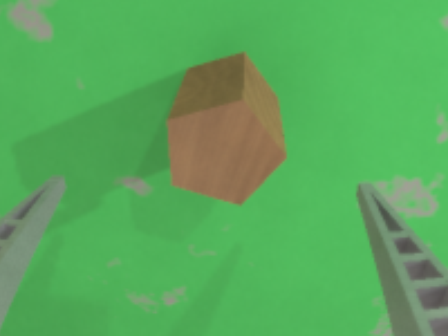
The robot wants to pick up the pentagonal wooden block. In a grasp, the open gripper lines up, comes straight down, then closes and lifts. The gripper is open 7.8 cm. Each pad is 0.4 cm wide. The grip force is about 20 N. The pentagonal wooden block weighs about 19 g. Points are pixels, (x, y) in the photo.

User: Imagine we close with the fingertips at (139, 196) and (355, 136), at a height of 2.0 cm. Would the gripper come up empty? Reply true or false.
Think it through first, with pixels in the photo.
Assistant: Way in: clear.
The fingers overlap it by 2.1 cm from their tips.
They meet a corner or a slope.
That's too steep for friction to hold.
Answer: true
